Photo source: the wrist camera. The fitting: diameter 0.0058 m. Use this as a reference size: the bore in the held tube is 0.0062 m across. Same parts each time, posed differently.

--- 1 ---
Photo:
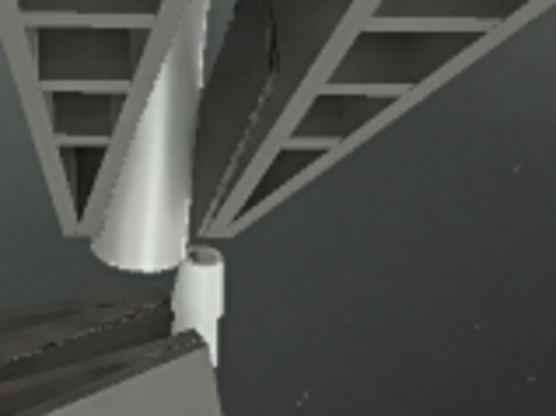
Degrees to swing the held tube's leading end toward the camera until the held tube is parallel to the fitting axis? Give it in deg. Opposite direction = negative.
-6
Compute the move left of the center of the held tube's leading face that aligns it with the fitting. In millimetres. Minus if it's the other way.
-7
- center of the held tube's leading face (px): [138, 251]
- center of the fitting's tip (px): [201, 256]

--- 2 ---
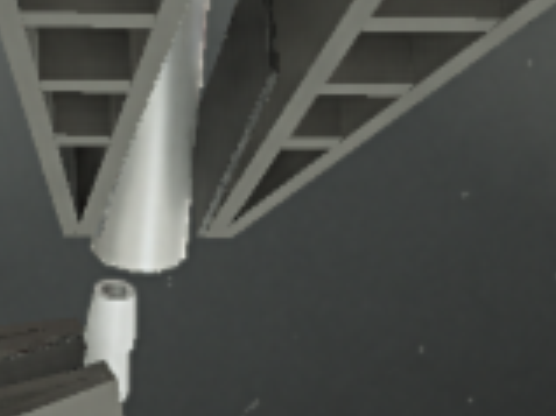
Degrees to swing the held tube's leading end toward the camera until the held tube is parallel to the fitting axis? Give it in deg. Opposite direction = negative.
-6
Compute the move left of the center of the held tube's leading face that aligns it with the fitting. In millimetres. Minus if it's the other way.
2
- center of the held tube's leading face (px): [138, 251]
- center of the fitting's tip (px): [114, 290]

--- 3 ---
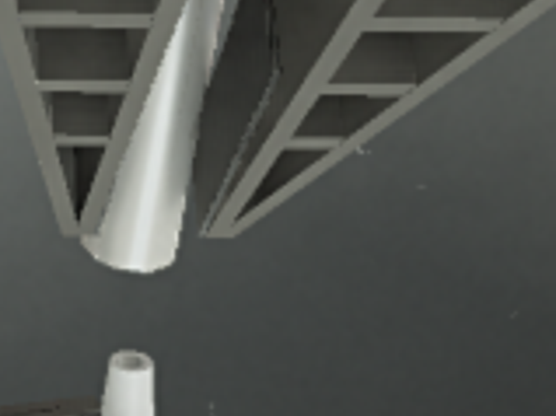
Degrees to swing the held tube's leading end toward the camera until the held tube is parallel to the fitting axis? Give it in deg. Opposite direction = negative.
2
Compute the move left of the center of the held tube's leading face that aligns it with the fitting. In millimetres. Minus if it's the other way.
-1
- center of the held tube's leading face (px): [127, 249]
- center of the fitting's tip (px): [131, 361]

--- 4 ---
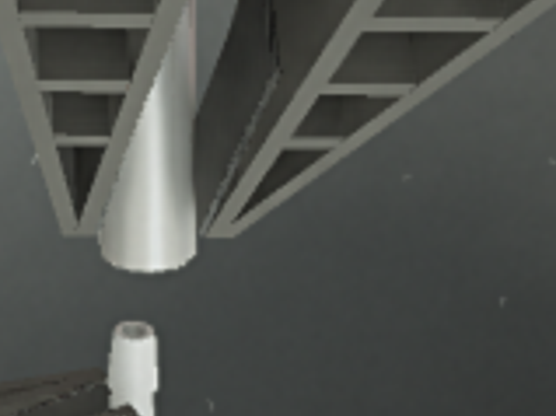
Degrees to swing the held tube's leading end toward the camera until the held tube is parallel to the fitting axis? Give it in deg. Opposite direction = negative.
-1
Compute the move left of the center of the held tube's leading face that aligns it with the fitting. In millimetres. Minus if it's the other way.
1
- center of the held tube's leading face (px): [147, 252]
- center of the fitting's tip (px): [134, 330]

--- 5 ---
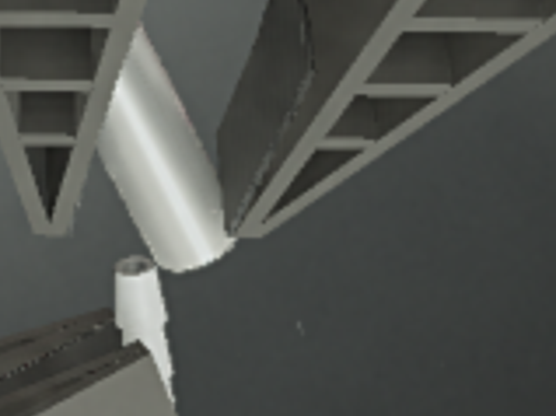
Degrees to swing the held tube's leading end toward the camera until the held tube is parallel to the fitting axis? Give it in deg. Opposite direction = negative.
3
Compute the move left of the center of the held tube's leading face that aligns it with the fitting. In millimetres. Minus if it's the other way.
7
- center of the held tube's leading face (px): [198, 242]
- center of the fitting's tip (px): [134, 266]

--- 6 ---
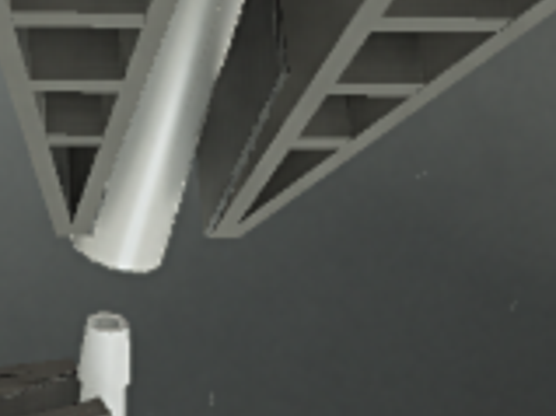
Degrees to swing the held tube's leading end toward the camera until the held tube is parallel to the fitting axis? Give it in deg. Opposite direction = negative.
-2
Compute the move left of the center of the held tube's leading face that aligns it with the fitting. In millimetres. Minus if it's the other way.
0
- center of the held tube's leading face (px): [114, 250]
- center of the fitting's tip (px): [107, 323]

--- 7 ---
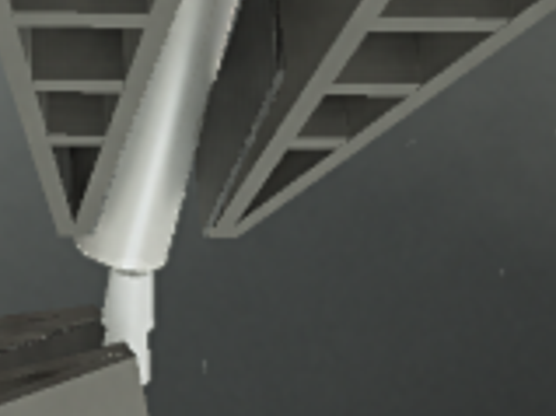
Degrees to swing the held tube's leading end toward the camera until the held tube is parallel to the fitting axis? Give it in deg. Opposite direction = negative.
-4
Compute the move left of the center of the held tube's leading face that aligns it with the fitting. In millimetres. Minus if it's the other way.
-2
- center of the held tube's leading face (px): [118, 251]
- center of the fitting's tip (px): [131, 268]

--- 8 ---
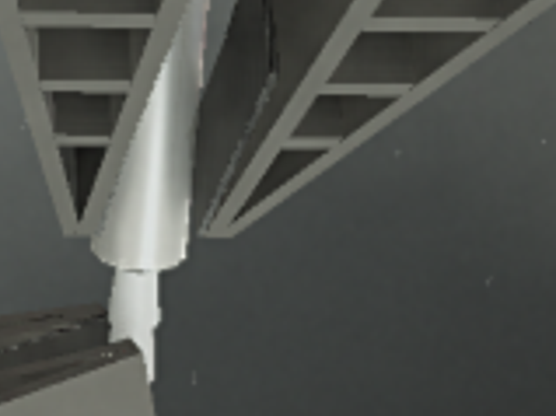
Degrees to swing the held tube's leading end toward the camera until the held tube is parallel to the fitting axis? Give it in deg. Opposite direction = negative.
0
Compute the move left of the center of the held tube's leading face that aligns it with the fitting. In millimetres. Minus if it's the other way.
0
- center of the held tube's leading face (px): [138, 251]
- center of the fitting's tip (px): [137, 264]
